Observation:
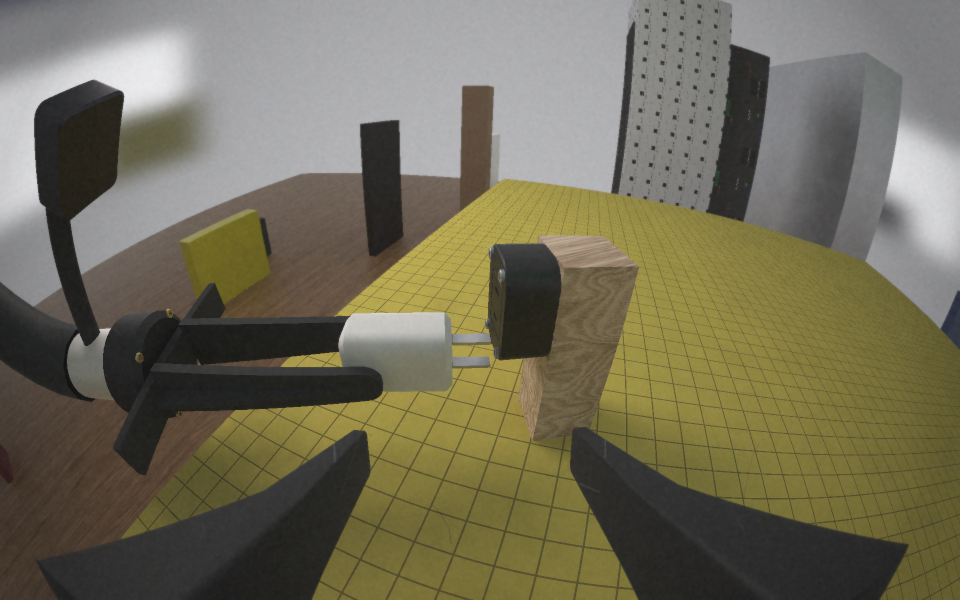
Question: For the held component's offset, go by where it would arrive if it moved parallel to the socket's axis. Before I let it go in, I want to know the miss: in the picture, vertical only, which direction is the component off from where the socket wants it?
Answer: Down
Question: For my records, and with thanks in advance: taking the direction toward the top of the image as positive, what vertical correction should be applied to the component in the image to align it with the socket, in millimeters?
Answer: +20 mm
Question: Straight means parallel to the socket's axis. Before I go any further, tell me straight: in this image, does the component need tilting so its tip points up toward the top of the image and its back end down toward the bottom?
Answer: Yes
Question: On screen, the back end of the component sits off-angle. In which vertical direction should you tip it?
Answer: Down
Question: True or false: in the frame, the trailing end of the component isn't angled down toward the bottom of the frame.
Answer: True
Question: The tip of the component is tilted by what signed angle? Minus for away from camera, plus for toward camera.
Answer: +3°
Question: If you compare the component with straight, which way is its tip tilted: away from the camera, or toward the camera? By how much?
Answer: Toward the camera, 3 degrees
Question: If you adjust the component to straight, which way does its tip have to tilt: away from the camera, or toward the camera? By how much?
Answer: Away from the camera, 3 degrees
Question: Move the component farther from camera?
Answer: No
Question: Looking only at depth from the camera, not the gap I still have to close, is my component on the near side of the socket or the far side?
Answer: It's on the far side.
